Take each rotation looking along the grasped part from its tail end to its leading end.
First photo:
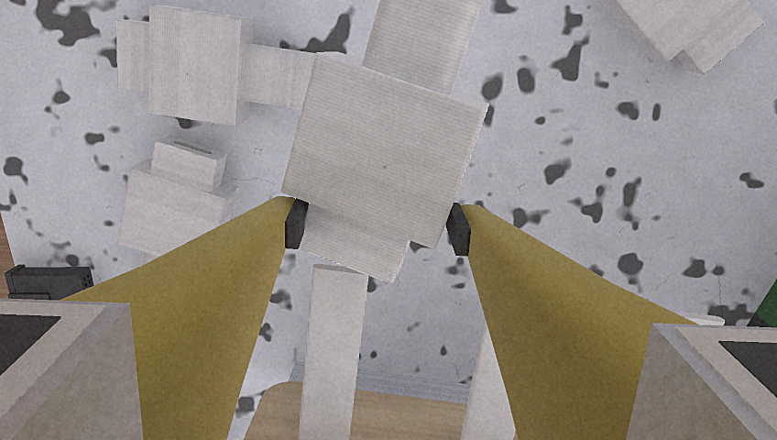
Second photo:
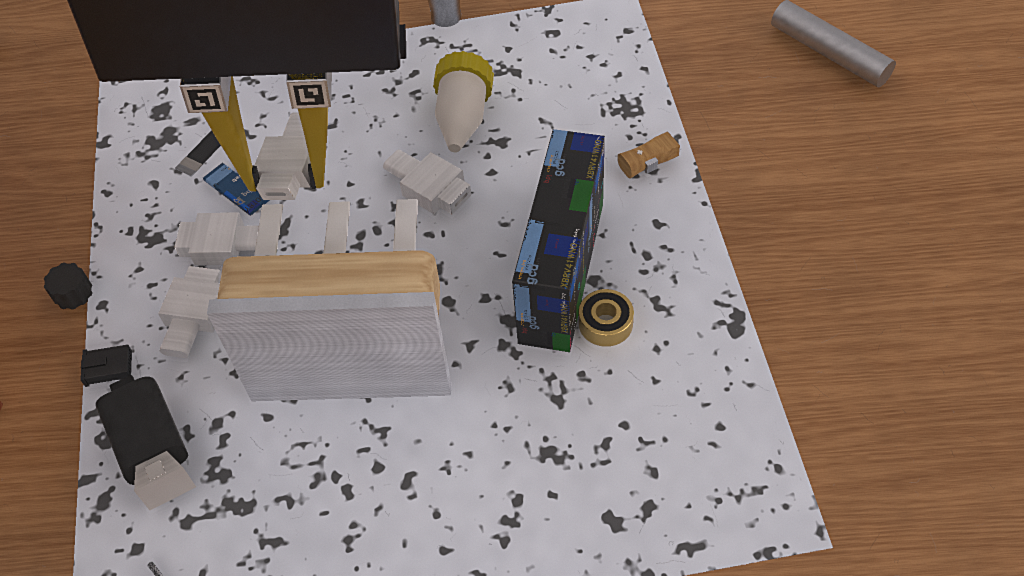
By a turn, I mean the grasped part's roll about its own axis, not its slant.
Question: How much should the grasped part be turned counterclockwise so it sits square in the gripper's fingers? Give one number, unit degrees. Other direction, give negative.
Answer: +13.4

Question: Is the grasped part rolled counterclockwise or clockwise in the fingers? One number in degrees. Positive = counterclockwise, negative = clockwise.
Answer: -13.4
